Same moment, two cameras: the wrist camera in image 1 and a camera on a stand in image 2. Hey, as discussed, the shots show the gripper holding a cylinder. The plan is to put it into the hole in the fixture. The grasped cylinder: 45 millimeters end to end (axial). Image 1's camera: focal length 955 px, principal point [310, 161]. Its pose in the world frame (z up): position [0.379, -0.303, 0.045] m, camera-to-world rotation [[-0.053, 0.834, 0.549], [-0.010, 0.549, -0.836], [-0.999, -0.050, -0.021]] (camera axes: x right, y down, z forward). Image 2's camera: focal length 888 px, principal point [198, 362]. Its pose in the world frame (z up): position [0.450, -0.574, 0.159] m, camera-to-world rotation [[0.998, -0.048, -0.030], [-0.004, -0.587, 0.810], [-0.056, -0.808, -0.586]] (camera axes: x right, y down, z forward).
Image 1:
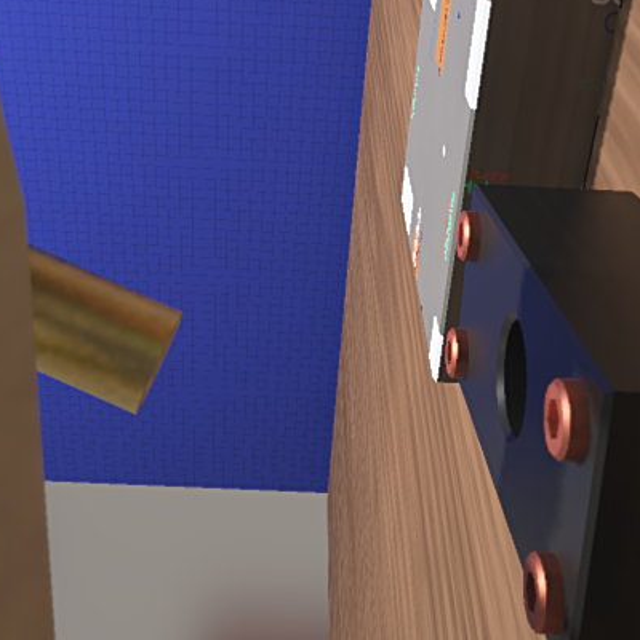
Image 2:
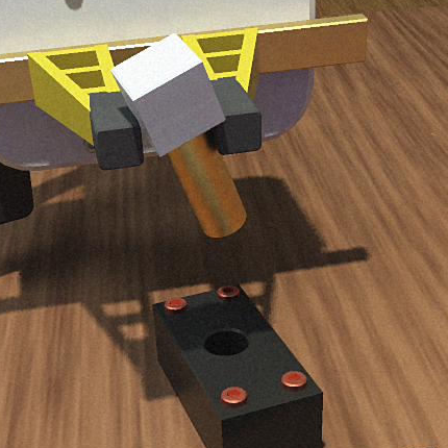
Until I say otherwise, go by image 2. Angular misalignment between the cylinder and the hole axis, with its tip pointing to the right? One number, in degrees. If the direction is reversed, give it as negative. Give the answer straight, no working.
+17

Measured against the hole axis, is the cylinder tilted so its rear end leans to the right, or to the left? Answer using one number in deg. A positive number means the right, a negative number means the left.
-17

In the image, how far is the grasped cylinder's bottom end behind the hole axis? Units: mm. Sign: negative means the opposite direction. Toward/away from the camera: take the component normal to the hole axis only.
-0.8

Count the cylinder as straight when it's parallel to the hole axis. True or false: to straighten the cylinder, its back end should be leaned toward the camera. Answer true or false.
false

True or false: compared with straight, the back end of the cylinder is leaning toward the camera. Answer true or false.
true

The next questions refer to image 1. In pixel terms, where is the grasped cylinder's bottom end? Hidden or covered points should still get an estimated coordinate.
[159, 362]

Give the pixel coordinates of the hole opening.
[510, 377]

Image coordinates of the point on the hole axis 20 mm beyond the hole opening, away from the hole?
[319, 368]

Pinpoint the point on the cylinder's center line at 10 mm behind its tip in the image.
[72, 323]

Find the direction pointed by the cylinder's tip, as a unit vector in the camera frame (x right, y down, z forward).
[0.91, 0.41, 0.01]

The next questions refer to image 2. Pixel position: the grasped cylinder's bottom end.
[224, 221]

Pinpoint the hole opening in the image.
[226, 341]

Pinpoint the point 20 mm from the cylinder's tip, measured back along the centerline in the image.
[196, 158]

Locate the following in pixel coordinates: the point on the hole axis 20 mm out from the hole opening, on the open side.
[223, 278]

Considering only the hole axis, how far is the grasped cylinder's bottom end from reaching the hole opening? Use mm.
36.7 mm

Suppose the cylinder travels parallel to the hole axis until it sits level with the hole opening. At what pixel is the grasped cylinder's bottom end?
[229, 343]

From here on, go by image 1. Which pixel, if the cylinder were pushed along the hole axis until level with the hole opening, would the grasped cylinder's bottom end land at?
[508, 378]
